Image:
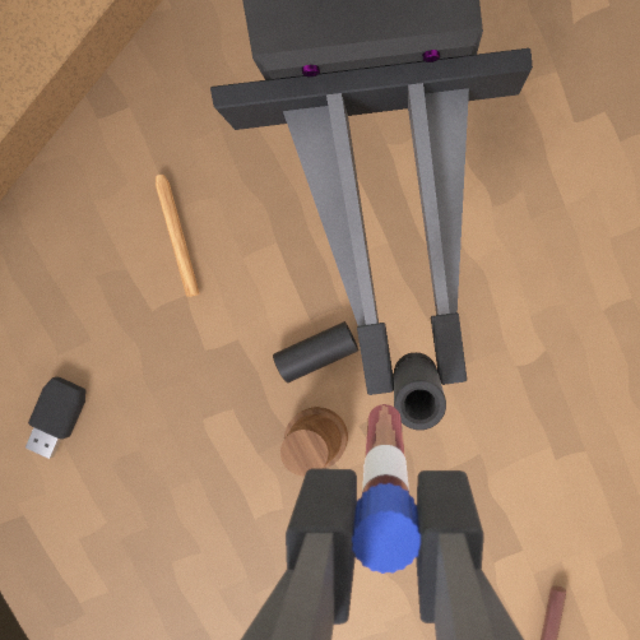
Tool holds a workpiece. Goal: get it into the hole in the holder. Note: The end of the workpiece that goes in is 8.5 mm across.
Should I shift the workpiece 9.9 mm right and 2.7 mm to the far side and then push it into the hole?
Yes. It's already straight, so go ahead.
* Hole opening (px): [420, 405]
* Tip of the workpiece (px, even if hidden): [384, 419]
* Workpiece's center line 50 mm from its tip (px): [385, 493]
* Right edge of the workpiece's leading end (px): [399, 418]
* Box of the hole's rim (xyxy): [404, 390, 436, 421]
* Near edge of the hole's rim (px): [419, 390]
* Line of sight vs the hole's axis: 16.5°
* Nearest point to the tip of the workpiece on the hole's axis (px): [423, 426]
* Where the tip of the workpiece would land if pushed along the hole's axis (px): [385, 398]
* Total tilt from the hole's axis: 2.0°
